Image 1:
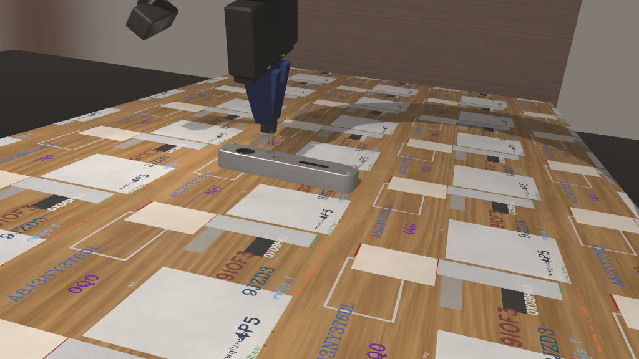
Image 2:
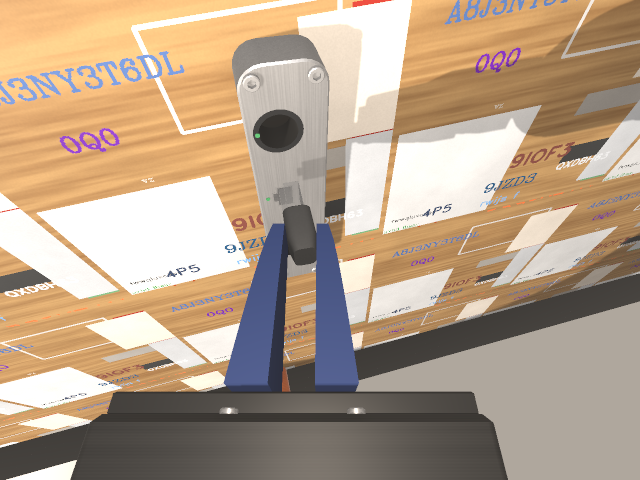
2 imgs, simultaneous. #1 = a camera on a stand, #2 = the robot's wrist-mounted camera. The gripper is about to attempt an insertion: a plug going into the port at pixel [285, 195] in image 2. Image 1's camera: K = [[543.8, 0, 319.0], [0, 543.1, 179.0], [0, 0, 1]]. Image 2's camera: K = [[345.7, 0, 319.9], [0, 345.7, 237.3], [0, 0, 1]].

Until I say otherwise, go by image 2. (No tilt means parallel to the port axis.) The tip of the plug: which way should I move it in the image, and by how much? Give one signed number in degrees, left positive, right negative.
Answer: 2°
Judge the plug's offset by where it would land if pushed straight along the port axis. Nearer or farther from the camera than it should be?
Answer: nearer
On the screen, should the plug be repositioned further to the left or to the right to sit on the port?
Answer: It should be repositioned further to the left.
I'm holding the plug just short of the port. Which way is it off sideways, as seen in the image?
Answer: Right.
